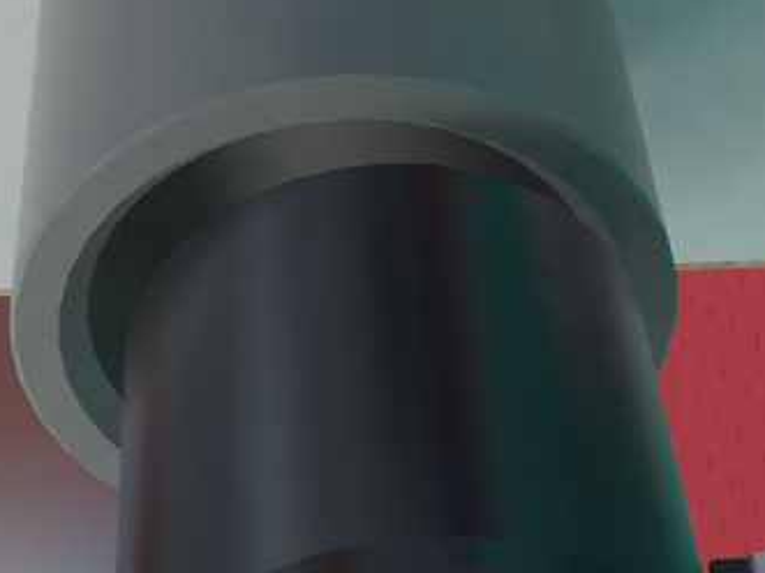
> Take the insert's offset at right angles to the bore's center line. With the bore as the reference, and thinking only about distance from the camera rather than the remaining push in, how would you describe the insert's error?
Closer to the camera than the target
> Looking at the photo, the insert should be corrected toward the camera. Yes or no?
No
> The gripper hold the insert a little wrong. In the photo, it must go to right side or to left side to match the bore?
Left side
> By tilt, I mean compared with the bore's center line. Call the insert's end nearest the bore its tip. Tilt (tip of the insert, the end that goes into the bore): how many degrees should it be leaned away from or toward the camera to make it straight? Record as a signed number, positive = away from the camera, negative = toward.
-2°
